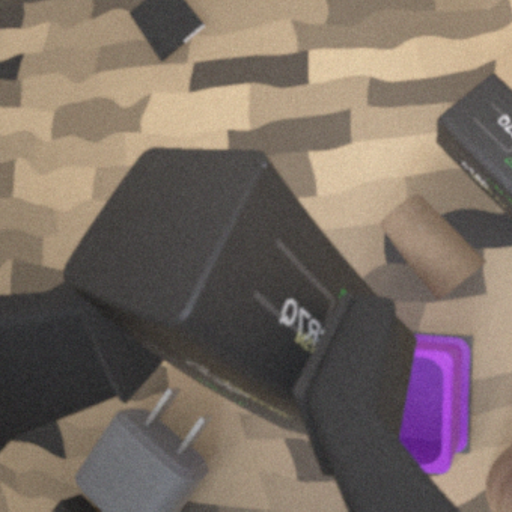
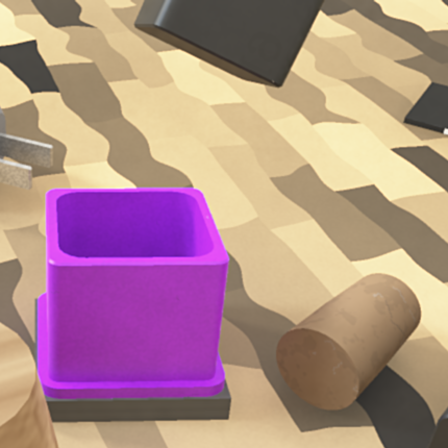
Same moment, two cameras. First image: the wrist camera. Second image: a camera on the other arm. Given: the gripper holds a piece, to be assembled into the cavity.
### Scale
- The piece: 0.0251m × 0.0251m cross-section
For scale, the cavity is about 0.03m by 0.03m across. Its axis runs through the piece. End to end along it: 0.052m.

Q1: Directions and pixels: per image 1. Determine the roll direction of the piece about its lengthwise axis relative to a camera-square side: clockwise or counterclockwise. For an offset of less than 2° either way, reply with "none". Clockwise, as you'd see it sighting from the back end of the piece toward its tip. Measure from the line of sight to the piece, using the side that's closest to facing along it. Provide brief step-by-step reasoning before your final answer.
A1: Across its tip, its midline runs from [331, 439] to [360, 328]
Square to the camera, that would run from [309, 429] to [381, 334]
So it's rolled about 23° counterclockwise
So: Counterclockwise
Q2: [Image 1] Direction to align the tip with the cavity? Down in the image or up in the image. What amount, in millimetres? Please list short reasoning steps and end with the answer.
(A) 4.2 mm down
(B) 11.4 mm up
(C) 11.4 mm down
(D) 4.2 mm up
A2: Tip at [345, 382], cavity at [380, 407]
Gap along the axis ≈ 33.7 mm
Pushed straight in, it lands at [386, 366]
Its miss has a component of 41.6 px up in the image
Scale that way ≈ 3.64 px/mm
Offset = 41.6 / 3.64 = 11.4 mm
So: C
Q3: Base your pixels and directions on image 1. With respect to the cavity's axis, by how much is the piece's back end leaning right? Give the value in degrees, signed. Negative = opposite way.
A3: -13
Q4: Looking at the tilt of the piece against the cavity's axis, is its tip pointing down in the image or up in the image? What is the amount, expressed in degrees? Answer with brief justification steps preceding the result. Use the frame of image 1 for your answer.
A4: Tip at [345, 382]
50 mm back along its center line: [163, 227]
If it were straight, that would be at [198, 427]
The difference has a component of 177.1 px up in the image
At about 8.58 px/mm, that's 177.1 / 8.58 = 20.6 mm
Its back end leans asin(20.6 / 50) = 24° that way, so its tip points down in the image
So: Down, 24°
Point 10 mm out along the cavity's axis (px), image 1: [370, 414]
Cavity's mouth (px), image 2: [131, 222]
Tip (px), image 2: [203, 56]
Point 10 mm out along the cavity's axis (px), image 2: [133, 176]
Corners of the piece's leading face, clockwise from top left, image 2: [133, 27], [156, 27], [282, 88], [242, 80]
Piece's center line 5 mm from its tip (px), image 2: [215, 29]
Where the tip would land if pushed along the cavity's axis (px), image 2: [188, 223]
